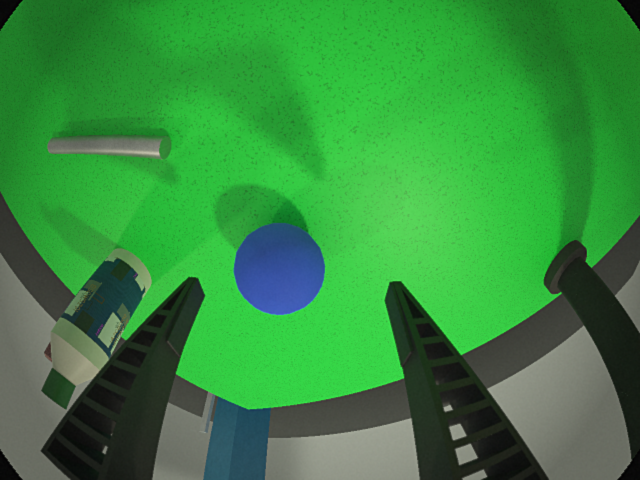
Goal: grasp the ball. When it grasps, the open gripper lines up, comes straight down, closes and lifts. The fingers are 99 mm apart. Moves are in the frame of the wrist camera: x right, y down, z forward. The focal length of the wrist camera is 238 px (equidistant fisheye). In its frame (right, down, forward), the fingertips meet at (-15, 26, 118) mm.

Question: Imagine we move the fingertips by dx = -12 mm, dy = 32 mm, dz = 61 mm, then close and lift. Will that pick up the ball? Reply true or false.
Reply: false

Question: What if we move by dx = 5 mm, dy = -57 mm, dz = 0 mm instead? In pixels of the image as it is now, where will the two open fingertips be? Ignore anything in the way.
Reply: (210, 182) and (395, 183)

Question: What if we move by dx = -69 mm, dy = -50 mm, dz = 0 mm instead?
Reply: (119, 203) and (254, 194)

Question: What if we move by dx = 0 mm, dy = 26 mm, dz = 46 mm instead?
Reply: (233, 309) and (367, 312)

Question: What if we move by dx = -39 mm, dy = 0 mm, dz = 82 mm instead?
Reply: (207, 267) and (315, 271)

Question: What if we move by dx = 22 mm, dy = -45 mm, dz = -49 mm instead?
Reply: (190, 180) and (478, 187)

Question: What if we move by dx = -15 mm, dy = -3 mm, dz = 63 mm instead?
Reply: (221, 268) and (345, 270)

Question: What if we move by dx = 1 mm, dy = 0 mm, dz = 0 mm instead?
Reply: (204, 286) and (389, 290)

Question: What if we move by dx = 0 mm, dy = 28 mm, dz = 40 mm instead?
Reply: (230, 314) and (369, 317)
